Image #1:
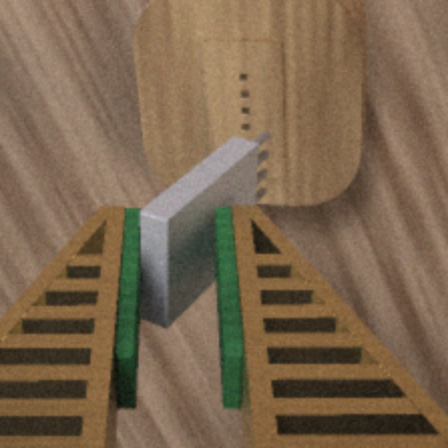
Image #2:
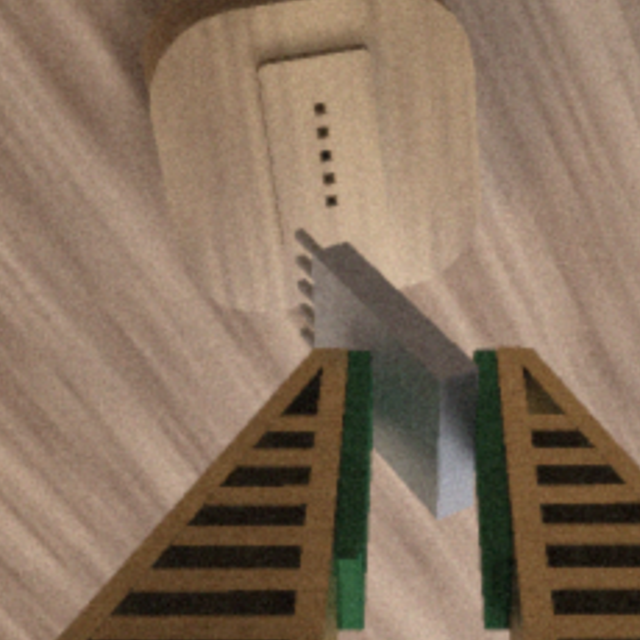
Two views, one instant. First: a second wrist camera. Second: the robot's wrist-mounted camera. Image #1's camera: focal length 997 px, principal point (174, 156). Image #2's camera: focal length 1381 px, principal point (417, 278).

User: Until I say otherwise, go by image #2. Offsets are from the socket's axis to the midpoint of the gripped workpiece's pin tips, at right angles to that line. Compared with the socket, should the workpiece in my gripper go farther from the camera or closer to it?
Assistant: It should go closer to the camera.
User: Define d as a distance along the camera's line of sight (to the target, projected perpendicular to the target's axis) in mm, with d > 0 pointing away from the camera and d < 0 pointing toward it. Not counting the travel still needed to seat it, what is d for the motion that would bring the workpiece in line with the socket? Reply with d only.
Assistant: -1.0
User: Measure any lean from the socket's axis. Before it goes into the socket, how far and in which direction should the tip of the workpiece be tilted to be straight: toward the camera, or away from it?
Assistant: 6° away from the camera
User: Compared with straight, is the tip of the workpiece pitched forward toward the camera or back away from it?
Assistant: The tip is pitched forward toward the camera.
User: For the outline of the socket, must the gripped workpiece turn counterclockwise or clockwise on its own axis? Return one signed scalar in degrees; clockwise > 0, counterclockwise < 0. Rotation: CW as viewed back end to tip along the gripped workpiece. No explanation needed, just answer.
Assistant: -4
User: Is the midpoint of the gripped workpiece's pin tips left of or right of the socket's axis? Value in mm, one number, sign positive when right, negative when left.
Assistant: -7.9
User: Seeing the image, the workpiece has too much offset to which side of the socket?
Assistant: The left
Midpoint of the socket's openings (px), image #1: (245, 111)
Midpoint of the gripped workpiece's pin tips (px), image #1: (264, 171)
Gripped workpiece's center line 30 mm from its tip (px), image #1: (168, 258)
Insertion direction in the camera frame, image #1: [0.22, -0.49, 0.84]
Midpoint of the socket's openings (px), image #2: (326, 155)
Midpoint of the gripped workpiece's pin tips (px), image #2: (301, 283)
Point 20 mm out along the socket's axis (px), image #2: (353, 230)
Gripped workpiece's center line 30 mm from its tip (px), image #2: (437, 424)
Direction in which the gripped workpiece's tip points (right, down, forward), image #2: [-0.53, -0.48, 0.70]
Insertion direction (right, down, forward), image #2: [-0.22, -0.52, 0.82]
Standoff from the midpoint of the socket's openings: 26.0 mm
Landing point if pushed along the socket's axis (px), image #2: (271, 180)
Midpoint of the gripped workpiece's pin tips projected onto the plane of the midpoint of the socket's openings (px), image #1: (285, 102)
